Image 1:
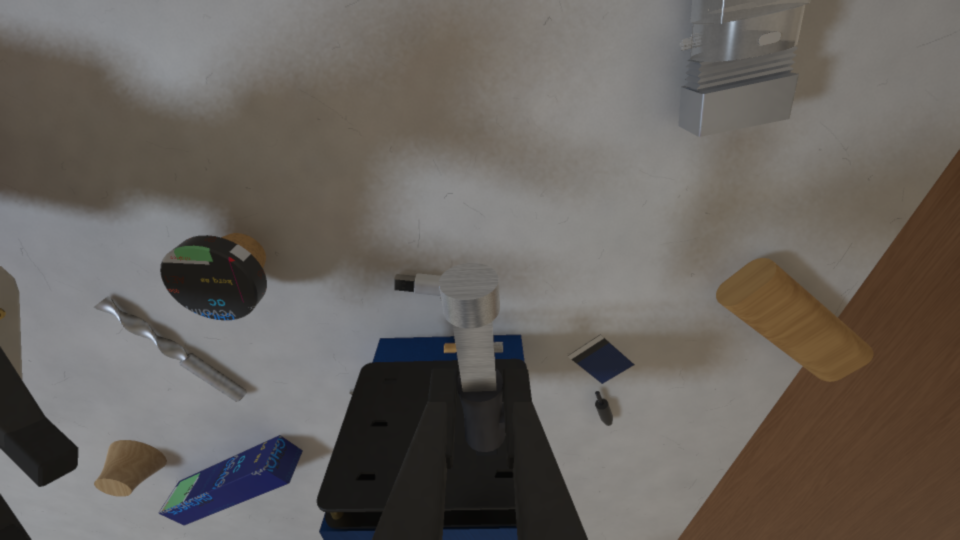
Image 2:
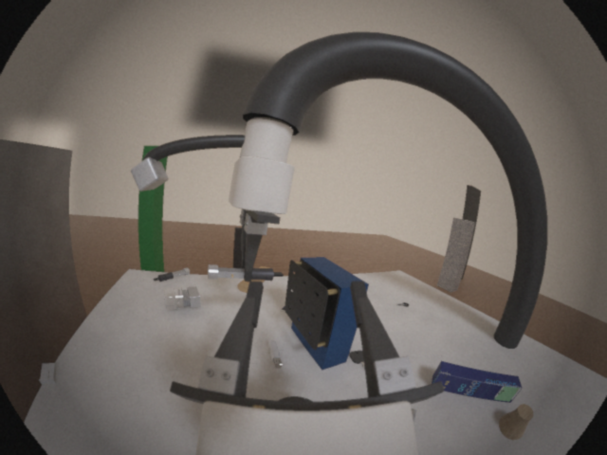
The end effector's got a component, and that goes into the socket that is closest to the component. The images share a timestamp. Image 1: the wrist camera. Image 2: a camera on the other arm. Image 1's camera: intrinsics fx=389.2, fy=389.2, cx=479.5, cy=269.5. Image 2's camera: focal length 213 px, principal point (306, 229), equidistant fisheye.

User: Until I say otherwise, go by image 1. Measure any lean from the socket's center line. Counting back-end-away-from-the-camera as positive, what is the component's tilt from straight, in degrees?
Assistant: -4 degrees
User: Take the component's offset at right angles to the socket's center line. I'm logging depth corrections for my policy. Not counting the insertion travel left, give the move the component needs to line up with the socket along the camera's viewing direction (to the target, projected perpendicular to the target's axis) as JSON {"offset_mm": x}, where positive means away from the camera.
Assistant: {"offset_mm": 1}
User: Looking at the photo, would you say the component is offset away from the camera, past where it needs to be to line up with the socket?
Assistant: No
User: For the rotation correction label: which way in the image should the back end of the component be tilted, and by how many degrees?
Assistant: Right, 2°
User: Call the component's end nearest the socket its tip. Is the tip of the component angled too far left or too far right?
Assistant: Too far right
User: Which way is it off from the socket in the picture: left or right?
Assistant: Left
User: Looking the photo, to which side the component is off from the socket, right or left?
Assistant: Left
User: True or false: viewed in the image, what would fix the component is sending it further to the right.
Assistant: True
